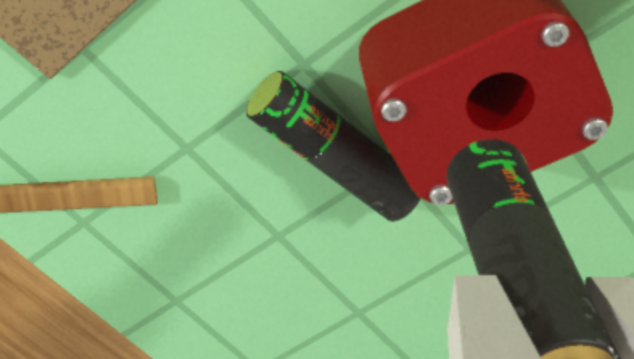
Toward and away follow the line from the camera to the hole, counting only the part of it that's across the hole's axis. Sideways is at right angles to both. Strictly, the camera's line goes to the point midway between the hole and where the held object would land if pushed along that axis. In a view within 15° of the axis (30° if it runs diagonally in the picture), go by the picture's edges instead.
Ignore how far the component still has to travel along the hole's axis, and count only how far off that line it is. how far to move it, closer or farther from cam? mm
farther, 10.3 mm

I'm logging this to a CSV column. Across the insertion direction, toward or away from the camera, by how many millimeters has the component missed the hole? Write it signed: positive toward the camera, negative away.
10.3

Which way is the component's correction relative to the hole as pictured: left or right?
Right

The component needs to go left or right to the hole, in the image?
Right

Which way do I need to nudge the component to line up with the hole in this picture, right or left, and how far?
Right, 8.0 mm
